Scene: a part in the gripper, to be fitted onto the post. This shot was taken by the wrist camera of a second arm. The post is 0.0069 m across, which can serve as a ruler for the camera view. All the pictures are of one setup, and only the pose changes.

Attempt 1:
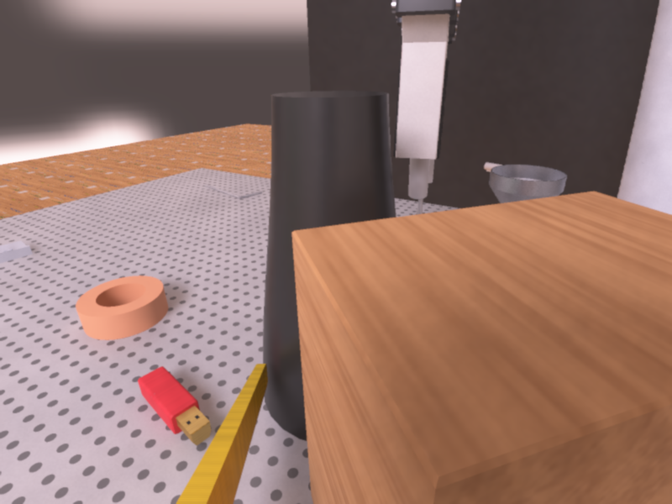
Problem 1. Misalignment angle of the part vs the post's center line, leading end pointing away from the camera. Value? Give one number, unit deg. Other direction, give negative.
+13
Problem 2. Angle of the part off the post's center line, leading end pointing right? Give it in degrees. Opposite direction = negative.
+1
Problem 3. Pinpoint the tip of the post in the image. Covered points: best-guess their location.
(420, 197)
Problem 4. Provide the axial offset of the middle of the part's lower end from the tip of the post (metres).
0.0011

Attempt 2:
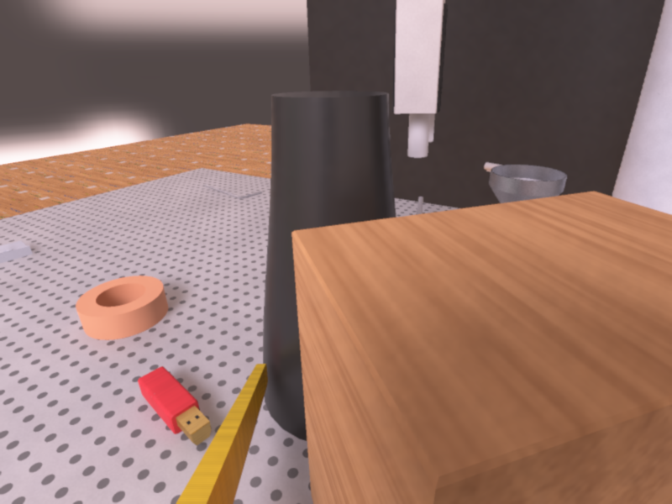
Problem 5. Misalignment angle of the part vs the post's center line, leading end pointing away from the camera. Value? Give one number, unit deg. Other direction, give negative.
+1
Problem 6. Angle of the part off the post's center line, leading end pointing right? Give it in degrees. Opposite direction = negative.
+1
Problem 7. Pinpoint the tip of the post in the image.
(420, 197)
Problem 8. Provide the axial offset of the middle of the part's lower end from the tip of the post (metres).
0.0218

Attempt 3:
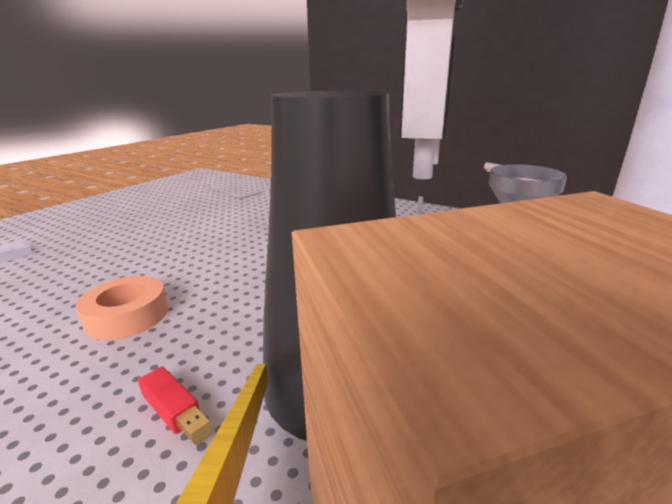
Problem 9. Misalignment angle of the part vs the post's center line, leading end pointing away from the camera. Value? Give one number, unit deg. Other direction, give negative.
0
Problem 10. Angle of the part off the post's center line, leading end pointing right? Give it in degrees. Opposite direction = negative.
0
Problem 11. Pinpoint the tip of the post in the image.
(420, 197)
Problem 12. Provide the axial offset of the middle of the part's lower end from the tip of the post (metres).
0.0106

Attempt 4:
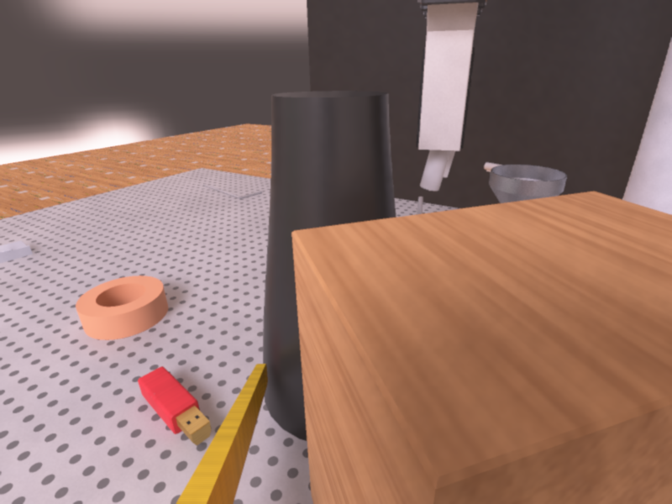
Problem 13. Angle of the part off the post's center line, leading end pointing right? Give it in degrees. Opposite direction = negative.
-11
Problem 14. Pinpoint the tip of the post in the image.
(420, 197)
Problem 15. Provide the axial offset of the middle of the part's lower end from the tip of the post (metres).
0.0064

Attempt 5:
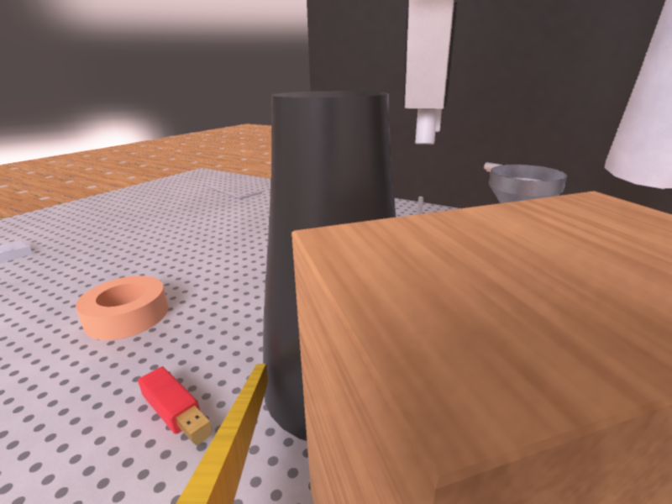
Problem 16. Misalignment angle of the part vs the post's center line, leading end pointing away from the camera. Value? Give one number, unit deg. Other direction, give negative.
-13
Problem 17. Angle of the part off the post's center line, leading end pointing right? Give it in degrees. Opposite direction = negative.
0
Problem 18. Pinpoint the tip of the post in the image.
(420, 197)
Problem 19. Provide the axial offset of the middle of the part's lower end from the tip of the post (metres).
0.0255

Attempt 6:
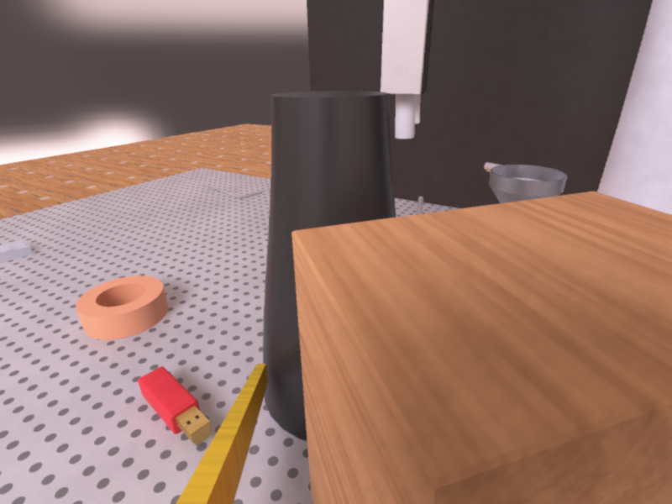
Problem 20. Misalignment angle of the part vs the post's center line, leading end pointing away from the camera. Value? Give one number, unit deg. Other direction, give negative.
0
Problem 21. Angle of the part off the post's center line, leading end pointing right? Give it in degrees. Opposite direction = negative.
+2
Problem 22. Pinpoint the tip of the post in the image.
(420, 197)
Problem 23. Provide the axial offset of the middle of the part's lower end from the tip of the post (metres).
0.0292

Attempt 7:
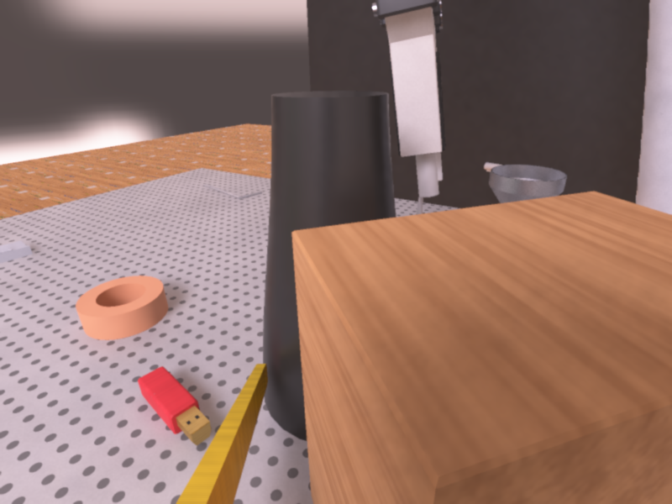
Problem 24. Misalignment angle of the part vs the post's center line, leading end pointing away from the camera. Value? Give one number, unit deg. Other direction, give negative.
-6
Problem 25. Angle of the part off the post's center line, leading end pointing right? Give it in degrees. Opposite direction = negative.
+9
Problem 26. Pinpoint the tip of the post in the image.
(420, 197)
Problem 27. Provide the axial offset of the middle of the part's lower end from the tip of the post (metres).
0.0038

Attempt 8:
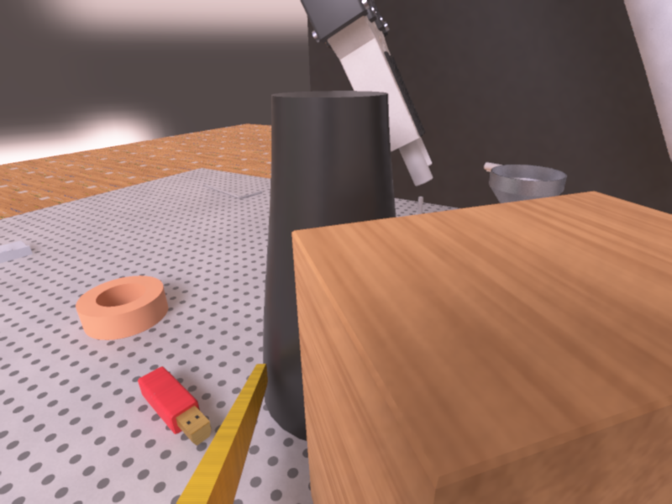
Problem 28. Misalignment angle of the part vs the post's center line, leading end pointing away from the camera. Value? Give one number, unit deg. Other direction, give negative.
-6
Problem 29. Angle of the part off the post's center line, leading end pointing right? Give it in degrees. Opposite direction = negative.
+28
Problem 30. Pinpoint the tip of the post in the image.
(420, 197)
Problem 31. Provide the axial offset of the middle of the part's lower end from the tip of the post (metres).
0.0084
